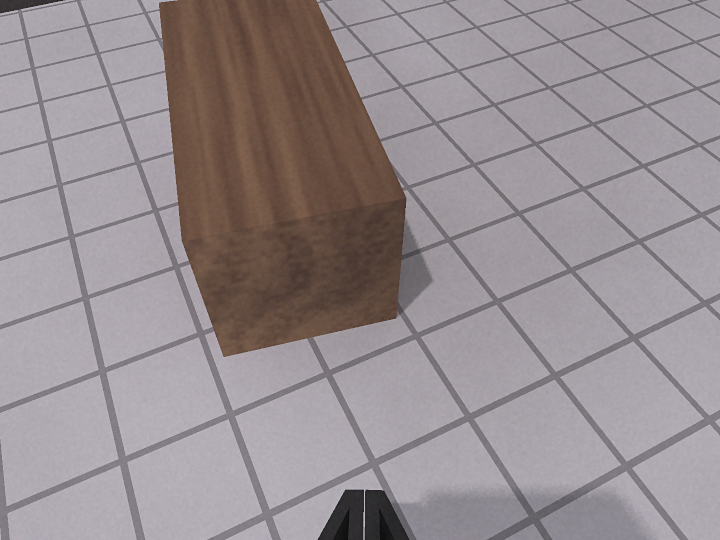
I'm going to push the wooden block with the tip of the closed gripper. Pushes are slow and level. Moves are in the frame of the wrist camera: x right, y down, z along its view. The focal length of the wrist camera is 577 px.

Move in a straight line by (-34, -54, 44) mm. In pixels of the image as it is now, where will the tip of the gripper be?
(224, 206)

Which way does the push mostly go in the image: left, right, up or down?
up

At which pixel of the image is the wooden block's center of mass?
(270, 151)

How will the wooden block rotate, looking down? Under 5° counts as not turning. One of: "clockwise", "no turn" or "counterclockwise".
clockwise
